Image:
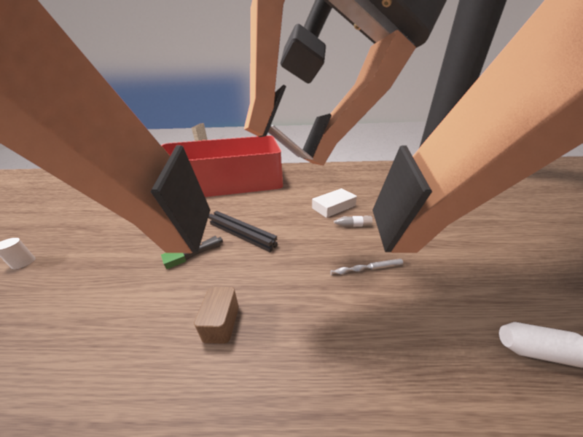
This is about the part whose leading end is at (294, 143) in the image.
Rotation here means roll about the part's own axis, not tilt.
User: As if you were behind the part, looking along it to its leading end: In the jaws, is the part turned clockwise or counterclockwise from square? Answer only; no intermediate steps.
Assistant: counterclockwise

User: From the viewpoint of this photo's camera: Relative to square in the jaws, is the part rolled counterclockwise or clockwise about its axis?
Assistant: clockwise

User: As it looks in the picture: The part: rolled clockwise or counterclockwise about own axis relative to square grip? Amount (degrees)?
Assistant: 12 deg clockwise
